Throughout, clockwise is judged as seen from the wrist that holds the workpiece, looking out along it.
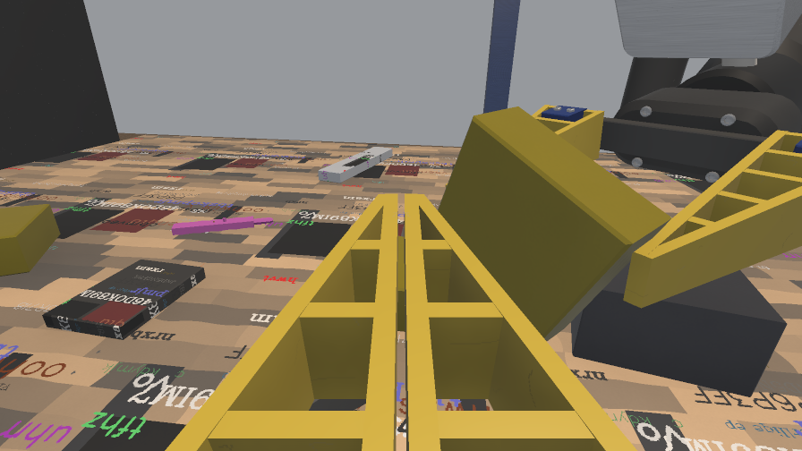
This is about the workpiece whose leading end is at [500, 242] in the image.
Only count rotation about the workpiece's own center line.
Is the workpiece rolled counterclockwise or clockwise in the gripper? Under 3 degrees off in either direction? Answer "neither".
Counterclockwise
